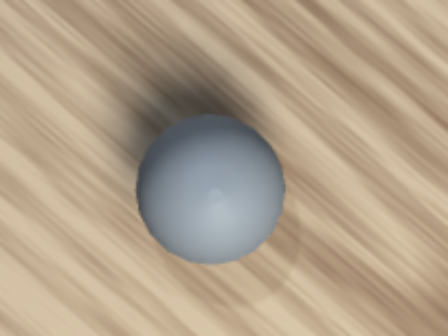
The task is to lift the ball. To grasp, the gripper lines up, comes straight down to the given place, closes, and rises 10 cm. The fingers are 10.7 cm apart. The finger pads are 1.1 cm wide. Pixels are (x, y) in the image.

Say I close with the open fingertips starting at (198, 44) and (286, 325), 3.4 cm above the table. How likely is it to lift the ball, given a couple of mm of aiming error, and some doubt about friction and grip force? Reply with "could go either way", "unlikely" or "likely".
likely
